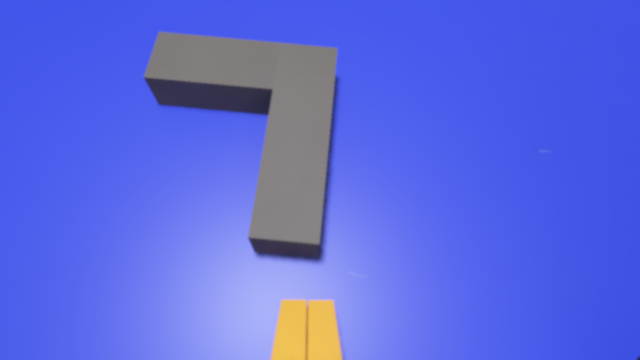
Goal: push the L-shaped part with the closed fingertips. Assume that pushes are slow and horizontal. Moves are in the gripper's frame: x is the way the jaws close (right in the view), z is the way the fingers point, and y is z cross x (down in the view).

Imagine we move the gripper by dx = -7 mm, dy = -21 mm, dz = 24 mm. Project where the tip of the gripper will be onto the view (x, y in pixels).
[287, 217]

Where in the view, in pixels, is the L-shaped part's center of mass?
[266, 116]

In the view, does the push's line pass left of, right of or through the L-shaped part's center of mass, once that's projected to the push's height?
Through it

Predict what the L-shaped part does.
It slides along with almost no turn.

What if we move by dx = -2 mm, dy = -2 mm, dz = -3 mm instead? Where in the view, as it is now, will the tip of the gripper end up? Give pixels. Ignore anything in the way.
[300, 312]

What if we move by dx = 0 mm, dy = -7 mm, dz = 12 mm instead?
[308, 271]

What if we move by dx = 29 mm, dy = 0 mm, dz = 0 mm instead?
[397, 312]
